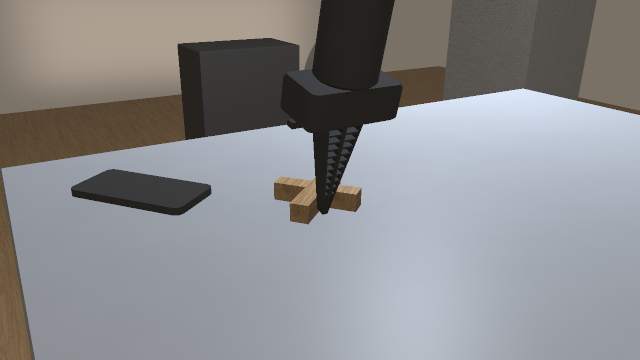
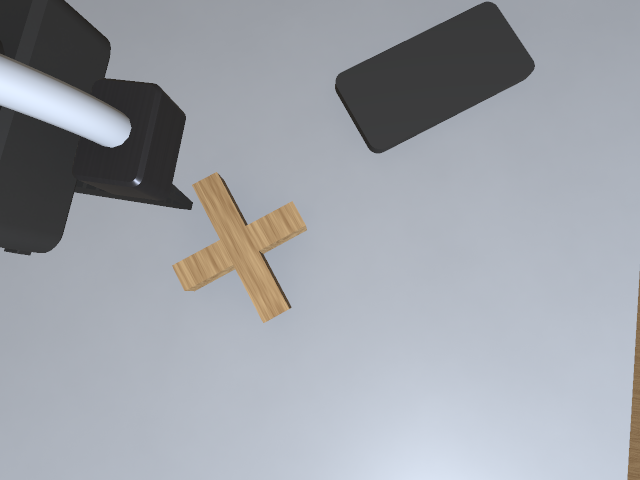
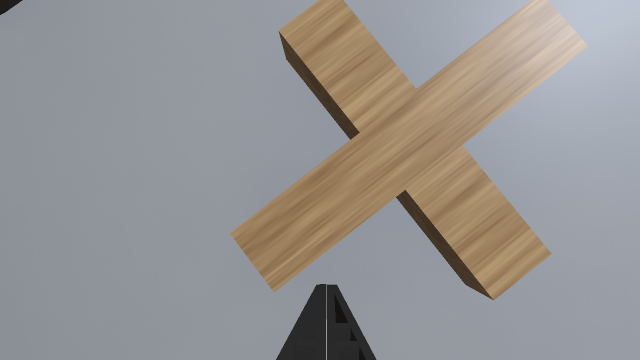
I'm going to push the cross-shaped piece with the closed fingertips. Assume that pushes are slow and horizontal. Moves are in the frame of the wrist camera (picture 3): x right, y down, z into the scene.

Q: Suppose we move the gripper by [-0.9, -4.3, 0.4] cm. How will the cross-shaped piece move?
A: It slides, and turns clockwise by about 30° (seen from above).

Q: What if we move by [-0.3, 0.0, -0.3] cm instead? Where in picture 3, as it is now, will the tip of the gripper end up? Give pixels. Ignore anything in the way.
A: [315, 306]
